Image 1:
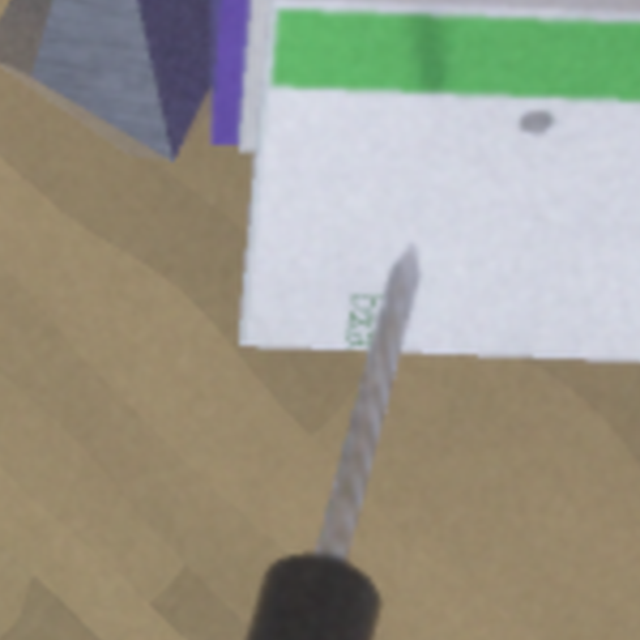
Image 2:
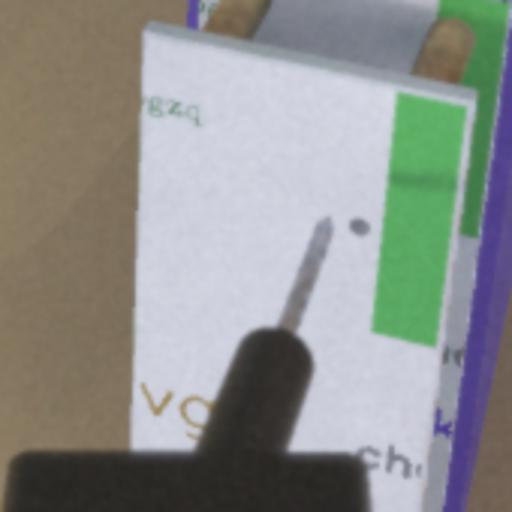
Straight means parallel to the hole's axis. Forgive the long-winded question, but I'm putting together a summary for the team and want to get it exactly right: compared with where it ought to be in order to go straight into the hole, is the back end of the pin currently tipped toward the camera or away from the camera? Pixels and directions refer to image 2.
Toward

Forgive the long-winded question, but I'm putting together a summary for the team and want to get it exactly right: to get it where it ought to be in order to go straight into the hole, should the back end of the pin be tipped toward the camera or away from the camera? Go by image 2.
Away

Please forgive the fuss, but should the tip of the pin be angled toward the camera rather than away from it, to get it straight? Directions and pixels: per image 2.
Yes

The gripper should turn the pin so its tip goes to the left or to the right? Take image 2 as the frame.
So the tip goes to the right.

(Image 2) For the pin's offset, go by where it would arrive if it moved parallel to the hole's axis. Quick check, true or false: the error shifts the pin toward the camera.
True

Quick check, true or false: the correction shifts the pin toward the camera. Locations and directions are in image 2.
False

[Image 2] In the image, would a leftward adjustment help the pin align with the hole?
No

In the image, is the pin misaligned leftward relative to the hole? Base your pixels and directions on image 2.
Yes
